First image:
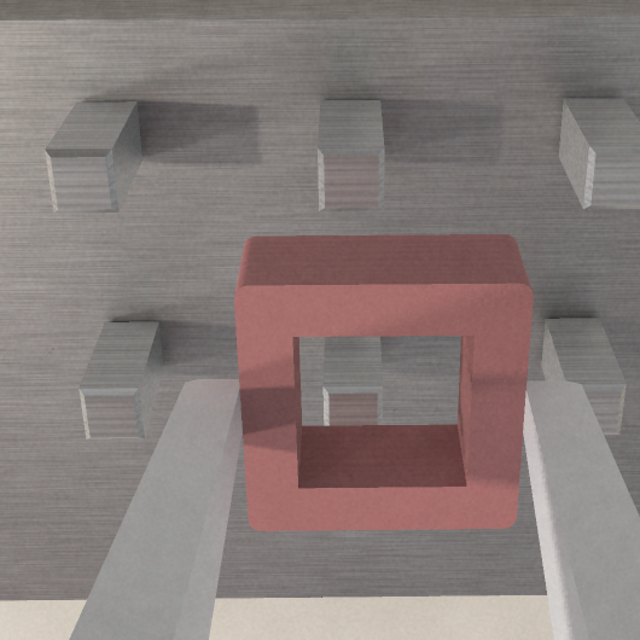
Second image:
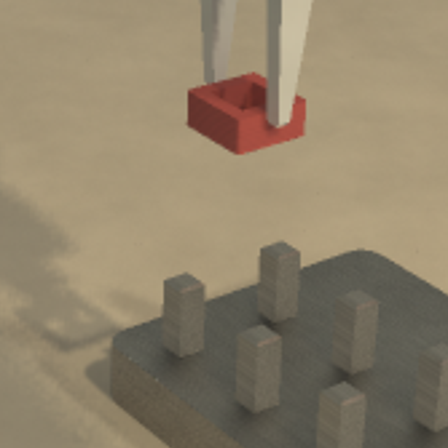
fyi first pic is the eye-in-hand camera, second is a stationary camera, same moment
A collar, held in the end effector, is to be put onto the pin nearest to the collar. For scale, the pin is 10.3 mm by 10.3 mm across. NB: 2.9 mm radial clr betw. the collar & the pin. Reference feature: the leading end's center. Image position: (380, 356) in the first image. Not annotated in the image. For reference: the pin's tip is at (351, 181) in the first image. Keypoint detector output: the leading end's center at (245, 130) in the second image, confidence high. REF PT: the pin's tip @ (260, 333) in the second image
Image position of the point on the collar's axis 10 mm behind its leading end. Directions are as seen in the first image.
(382, 405)
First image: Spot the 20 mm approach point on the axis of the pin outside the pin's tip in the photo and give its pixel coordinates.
(351, 229)
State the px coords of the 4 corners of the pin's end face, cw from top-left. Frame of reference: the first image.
(323, 155), (378, 155), (378, 207), (324, 207)
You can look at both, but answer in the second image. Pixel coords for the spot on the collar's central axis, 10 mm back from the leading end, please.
(246, 100)
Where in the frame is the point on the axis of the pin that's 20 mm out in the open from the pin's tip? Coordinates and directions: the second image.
(262, 280)
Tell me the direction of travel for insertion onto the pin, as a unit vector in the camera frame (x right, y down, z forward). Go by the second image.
[-0.04, 0.86, 0.51]
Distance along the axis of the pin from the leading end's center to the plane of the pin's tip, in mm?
73 mm
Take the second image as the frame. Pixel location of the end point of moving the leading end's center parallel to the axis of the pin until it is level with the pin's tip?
(236, 336)
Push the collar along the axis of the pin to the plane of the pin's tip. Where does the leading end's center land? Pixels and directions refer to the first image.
(368, 133)
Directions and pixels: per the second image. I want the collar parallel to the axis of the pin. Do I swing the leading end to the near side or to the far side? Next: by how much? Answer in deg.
0.0°
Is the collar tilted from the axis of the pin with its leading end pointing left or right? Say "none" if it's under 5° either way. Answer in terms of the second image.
none
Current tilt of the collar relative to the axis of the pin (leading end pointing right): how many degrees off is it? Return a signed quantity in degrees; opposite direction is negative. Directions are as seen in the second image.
0.0
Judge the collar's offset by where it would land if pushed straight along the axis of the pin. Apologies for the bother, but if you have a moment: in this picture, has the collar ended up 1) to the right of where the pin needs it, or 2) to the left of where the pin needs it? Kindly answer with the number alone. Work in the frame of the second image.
2
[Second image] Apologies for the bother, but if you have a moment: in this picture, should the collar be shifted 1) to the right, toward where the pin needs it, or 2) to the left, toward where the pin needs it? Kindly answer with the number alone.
1
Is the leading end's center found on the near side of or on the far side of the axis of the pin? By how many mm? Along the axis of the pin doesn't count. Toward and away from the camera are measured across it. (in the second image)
3 mm to the near side
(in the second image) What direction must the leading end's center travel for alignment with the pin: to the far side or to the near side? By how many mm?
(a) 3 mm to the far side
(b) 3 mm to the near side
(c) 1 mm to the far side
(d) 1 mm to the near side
a
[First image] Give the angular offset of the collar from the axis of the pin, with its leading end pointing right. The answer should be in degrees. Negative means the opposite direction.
0.0
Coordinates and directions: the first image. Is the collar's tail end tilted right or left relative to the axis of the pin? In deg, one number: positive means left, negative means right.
0.0
